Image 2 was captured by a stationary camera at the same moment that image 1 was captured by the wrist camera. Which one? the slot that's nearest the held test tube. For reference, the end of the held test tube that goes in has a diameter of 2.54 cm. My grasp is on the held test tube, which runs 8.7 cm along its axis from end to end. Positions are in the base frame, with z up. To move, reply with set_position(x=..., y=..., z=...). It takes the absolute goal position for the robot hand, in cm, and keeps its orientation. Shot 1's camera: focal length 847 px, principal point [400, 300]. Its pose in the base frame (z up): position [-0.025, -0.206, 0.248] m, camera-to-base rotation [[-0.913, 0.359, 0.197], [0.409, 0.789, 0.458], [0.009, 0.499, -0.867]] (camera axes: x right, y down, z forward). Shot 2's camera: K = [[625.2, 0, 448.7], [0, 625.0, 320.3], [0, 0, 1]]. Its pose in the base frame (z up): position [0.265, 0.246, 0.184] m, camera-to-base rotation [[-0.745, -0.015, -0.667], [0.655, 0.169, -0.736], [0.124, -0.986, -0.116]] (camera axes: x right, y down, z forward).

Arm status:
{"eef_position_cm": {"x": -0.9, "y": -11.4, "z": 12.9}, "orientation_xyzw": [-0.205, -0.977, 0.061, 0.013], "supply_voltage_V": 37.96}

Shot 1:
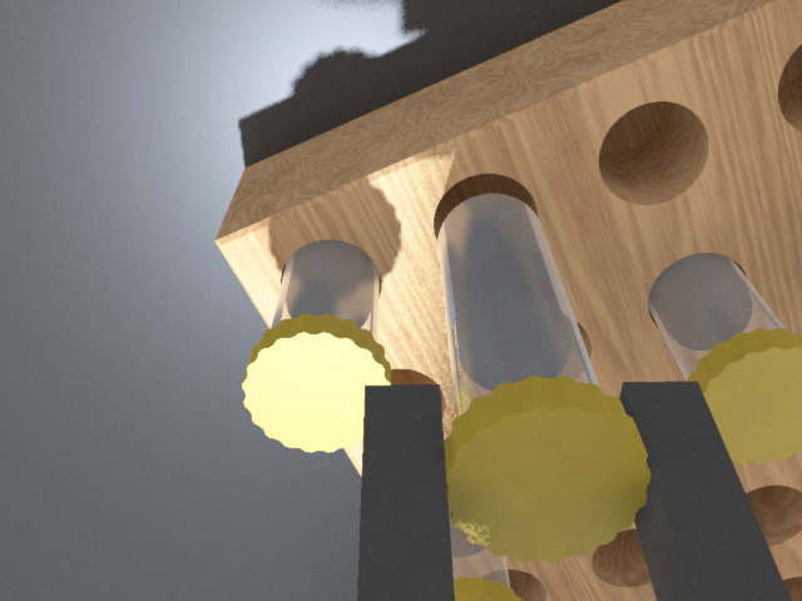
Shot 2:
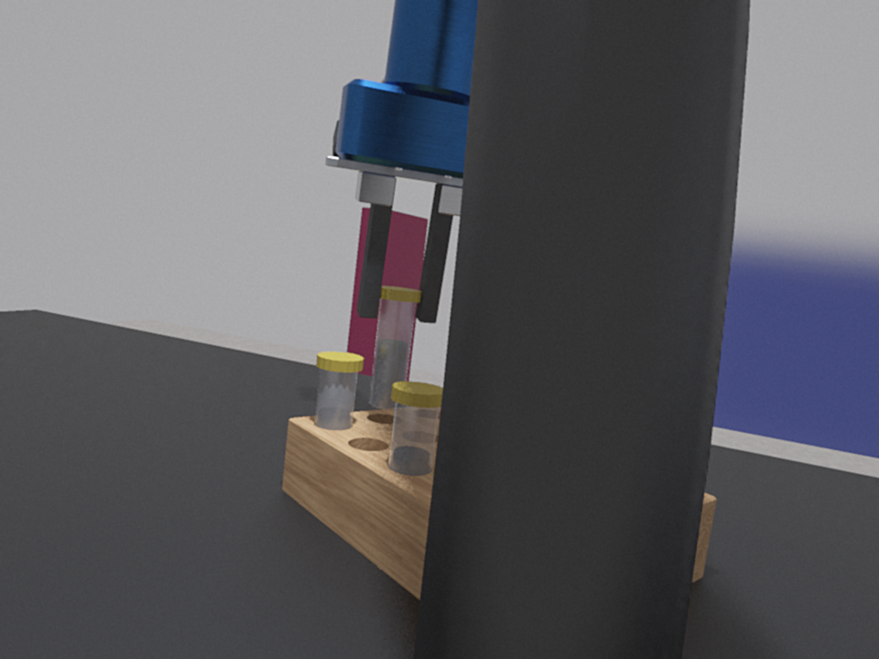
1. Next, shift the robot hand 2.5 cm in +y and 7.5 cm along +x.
set_position(x=6.6, y=-8.9, z=12.9)
